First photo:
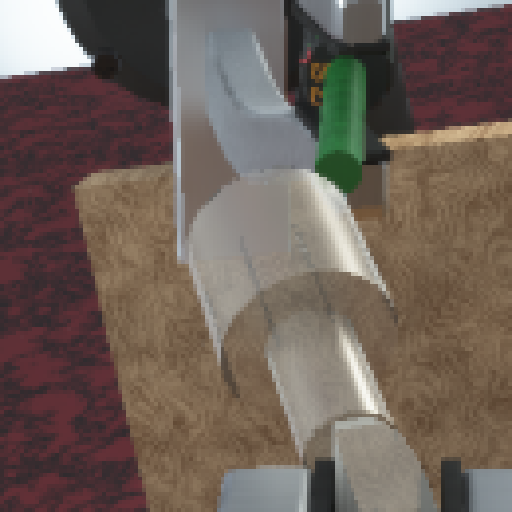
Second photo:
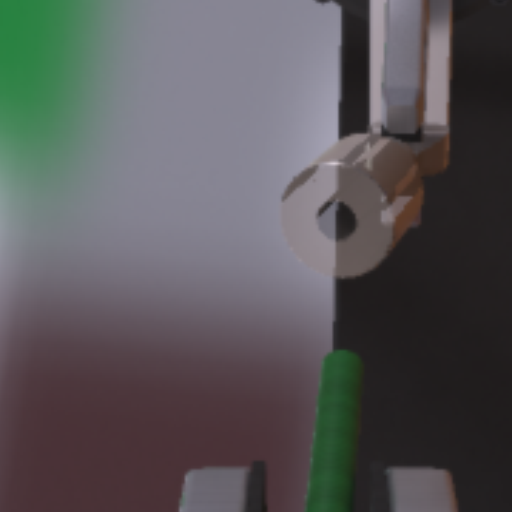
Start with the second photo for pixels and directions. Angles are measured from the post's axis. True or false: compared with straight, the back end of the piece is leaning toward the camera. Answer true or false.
false
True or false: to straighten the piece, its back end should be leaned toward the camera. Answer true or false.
true
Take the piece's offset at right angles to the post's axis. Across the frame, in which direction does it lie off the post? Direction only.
left
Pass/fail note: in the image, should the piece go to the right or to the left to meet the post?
To the right
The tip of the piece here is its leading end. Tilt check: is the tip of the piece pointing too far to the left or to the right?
left
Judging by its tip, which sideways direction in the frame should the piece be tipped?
Right
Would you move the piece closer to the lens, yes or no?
No
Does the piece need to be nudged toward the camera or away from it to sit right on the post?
Away from it
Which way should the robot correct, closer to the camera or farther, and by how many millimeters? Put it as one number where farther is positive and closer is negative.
+6 mm
